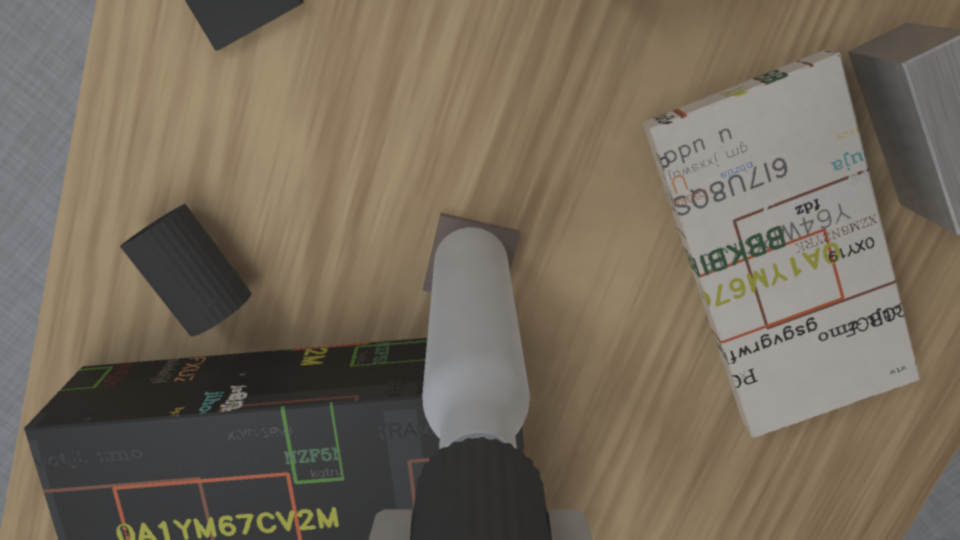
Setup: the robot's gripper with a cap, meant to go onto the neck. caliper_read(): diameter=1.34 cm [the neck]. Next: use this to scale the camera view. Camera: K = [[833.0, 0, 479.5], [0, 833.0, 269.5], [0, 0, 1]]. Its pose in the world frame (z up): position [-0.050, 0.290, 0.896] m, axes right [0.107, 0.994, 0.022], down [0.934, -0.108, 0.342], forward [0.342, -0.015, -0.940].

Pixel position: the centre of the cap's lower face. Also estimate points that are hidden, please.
[479, 492]
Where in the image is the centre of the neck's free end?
[478, 466]
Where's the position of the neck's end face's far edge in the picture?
[479, 499]
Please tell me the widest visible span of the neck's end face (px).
79
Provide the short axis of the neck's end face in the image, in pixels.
68
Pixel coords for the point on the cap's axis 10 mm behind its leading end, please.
[480, 533]
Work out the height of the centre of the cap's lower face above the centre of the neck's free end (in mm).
9
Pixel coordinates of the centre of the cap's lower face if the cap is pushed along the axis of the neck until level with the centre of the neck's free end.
[478, 461]
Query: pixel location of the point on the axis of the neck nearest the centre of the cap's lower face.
[479, 497]
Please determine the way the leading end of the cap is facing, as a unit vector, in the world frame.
[0.00, 0.01, -1.00]
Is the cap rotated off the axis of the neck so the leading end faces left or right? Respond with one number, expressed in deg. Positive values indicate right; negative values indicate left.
+1
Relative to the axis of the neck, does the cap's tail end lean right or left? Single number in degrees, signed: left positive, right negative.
+1
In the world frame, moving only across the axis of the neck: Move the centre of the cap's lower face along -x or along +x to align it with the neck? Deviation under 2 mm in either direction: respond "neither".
neither
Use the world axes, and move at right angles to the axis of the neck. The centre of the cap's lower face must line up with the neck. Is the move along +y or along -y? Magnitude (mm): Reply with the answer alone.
0 mm
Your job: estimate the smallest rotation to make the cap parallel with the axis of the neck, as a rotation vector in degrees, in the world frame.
[-1, 0, 0]
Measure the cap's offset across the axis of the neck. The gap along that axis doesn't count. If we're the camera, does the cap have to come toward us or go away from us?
away from us
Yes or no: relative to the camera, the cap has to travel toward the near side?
No
